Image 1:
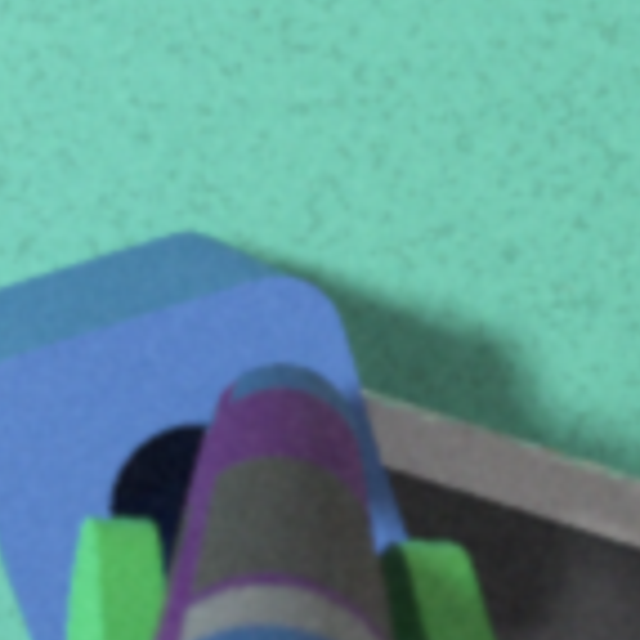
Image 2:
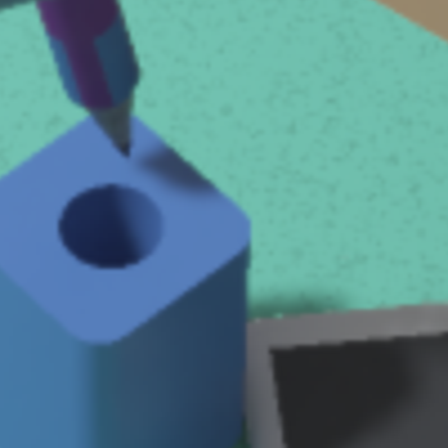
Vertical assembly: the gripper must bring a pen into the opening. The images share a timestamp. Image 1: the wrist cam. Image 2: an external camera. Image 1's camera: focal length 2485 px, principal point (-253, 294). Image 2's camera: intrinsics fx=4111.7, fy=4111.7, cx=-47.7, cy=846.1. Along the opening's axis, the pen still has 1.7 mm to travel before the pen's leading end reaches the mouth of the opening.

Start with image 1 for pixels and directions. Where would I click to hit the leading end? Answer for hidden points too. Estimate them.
(283, 404)

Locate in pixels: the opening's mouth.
(197, 510)

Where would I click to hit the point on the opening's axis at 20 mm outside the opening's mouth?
(248, 571)

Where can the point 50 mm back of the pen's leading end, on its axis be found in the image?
(277, 529)

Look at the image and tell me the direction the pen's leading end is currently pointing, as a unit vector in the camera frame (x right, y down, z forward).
[0.22, -0.08, 0.97]

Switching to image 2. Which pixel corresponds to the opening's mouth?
(111, 226)

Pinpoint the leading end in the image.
(126, 154)

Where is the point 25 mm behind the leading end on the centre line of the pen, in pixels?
(86, 29)

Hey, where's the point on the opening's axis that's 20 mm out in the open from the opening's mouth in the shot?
(110, 118)

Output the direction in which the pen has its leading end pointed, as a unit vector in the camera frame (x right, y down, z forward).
[0.22, 0.42, 0.88]

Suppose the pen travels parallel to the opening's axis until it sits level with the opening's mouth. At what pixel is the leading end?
(126, 163)

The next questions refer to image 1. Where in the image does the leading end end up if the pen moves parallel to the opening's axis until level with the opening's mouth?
(278, 400)

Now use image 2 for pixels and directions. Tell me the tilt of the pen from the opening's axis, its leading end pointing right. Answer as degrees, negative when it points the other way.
11

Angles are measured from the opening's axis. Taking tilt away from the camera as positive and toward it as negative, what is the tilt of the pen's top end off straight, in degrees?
-3°

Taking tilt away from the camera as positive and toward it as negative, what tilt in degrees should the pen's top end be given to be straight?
+3°

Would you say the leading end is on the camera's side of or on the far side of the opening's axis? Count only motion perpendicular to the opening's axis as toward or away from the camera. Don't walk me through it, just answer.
Far side

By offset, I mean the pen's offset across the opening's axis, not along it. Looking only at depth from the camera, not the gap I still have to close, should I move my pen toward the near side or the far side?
Toward the near side.

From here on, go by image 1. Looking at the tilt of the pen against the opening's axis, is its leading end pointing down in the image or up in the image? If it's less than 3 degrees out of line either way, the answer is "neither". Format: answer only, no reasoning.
neither
